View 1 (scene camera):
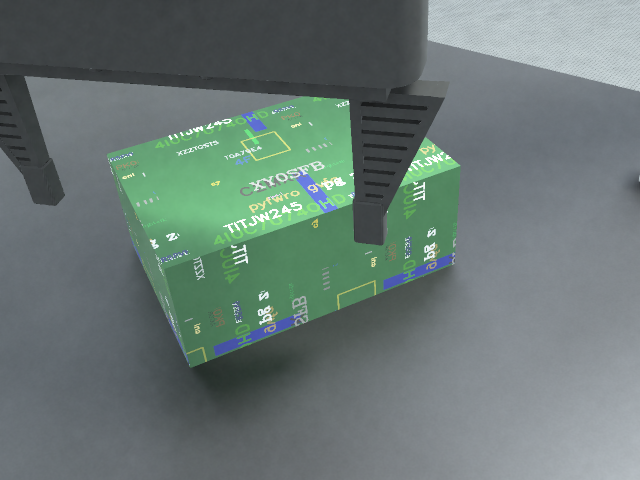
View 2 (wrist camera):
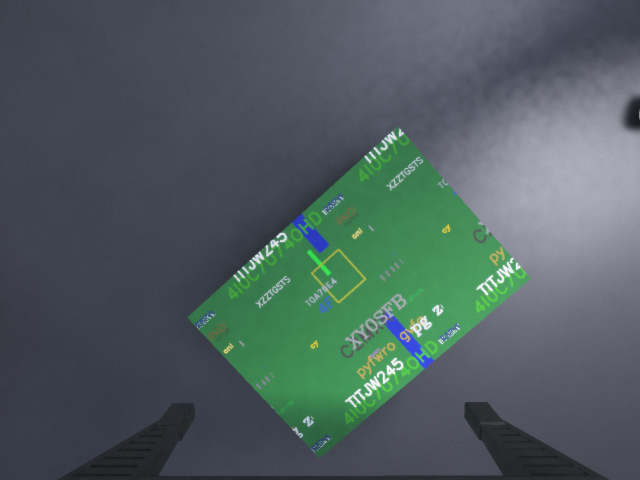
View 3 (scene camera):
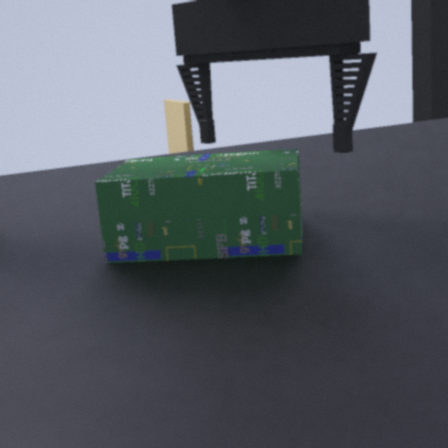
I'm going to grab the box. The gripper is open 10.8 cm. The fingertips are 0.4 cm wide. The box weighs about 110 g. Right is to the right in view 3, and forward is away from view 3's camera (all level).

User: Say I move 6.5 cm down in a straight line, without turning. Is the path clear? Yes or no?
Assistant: No
